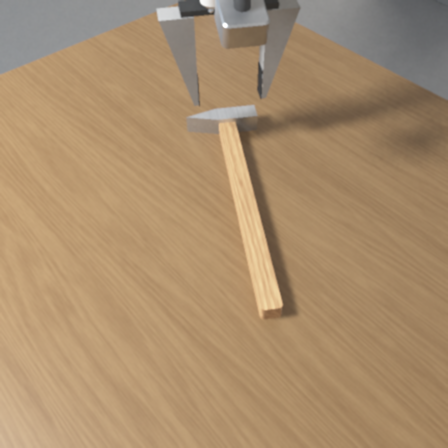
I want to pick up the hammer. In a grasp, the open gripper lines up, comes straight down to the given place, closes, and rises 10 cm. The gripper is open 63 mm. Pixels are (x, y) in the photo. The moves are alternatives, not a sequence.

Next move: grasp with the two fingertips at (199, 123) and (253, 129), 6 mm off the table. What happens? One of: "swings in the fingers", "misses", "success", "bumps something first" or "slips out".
bumps something first

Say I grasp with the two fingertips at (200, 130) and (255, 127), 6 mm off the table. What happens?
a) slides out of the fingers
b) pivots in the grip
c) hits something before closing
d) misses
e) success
c

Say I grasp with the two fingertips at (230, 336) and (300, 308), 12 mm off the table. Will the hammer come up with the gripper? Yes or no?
No

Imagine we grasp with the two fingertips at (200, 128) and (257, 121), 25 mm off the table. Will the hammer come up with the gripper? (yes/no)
no

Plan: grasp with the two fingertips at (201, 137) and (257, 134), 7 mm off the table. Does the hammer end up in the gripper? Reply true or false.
true

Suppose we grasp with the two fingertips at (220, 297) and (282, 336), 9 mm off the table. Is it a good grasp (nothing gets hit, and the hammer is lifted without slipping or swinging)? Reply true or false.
false
